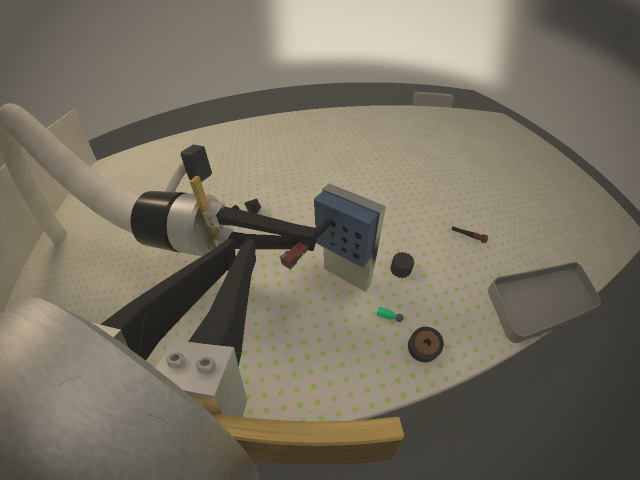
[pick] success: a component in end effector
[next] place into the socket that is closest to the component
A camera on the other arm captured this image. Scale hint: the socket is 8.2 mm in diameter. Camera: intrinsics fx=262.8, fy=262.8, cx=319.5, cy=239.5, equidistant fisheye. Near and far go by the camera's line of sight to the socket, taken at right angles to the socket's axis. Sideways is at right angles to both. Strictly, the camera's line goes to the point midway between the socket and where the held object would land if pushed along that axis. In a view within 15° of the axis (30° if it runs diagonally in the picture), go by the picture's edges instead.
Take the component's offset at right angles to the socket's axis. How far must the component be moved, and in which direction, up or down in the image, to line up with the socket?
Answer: 4.3 mm down

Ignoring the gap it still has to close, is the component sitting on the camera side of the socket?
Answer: No

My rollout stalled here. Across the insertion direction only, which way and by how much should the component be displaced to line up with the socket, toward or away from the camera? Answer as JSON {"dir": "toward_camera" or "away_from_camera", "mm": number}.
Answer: {"dir": "toward_camera", "mm": 2.7}

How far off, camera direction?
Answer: 2.7 mm too far from the camera.
